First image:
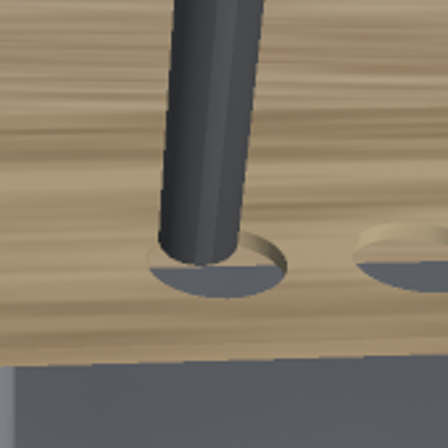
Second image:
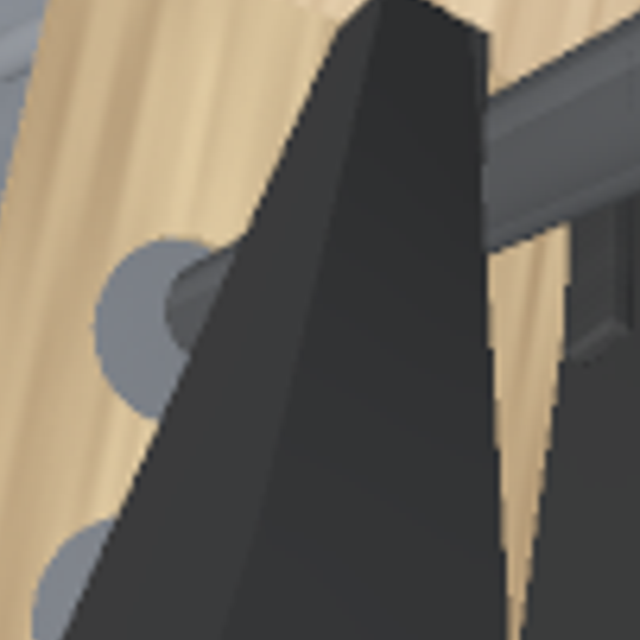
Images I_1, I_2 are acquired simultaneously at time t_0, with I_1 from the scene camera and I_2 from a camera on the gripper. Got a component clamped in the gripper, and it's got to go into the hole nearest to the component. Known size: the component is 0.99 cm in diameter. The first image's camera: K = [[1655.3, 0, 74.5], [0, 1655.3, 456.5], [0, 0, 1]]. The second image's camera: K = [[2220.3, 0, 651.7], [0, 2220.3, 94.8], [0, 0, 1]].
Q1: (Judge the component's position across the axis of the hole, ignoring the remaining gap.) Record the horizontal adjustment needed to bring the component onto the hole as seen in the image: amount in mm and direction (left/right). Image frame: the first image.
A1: 2.5 mm right
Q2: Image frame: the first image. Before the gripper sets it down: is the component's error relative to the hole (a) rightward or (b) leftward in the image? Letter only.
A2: b
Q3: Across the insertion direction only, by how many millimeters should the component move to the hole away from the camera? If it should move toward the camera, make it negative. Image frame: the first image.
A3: -1.6 mm
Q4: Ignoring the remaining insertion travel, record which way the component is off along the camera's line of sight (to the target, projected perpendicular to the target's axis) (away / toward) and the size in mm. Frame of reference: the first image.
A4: Away, 1.6 mm
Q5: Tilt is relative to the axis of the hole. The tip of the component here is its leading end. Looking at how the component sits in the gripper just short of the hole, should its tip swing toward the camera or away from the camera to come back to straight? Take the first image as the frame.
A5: Its tip should swing 9° toward the camera.
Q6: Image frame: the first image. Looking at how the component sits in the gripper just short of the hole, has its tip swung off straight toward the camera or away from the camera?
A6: Its tip has swung 9° away from the camera.
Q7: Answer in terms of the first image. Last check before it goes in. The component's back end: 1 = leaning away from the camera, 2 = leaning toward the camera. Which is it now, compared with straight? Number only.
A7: 2
